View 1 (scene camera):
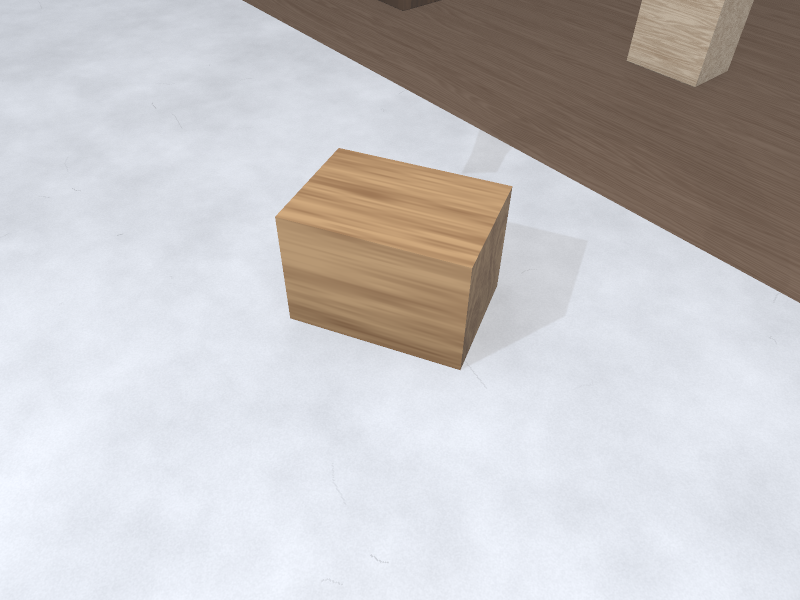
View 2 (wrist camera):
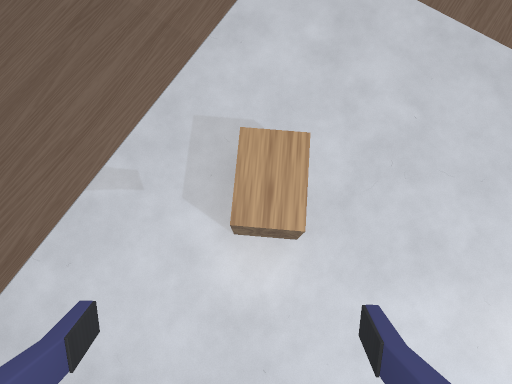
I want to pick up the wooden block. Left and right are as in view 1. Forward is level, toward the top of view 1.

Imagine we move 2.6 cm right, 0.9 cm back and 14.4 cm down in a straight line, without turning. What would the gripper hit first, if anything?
Nothing
